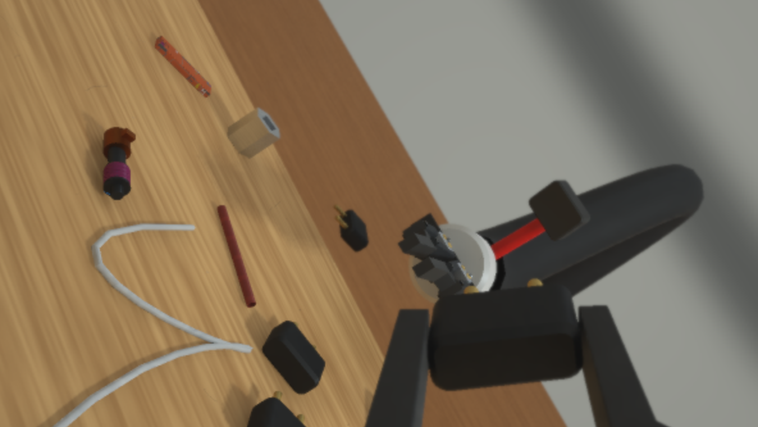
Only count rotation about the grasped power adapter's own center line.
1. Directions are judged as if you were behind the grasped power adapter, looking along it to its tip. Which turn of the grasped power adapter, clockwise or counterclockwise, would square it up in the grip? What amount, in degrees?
6 degrees clockwise
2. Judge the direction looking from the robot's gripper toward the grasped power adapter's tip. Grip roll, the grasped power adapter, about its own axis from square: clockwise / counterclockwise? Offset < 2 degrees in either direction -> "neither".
Counterclockwise
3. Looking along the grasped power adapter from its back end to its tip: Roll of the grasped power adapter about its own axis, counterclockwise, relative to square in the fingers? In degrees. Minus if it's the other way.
6
